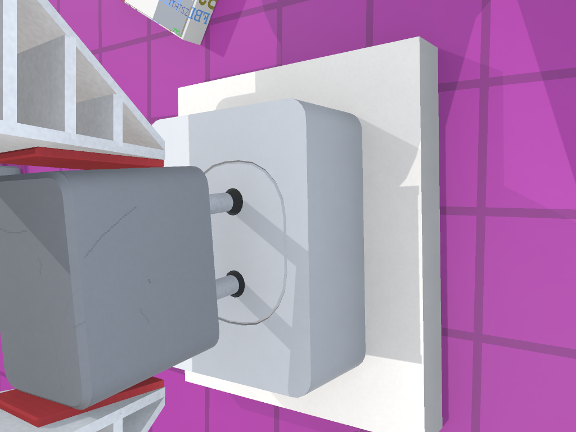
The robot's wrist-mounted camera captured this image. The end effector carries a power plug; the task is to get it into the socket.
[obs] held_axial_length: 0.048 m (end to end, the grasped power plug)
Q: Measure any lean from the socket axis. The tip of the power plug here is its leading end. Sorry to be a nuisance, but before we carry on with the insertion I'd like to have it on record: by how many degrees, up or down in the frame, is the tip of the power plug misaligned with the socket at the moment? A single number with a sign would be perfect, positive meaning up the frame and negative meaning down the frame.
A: +5°
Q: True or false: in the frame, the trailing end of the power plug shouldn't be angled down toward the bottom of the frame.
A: True
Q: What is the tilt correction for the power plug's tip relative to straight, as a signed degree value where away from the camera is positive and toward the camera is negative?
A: -3°
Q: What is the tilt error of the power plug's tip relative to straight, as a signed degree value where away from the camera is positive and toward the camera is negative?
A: +3°
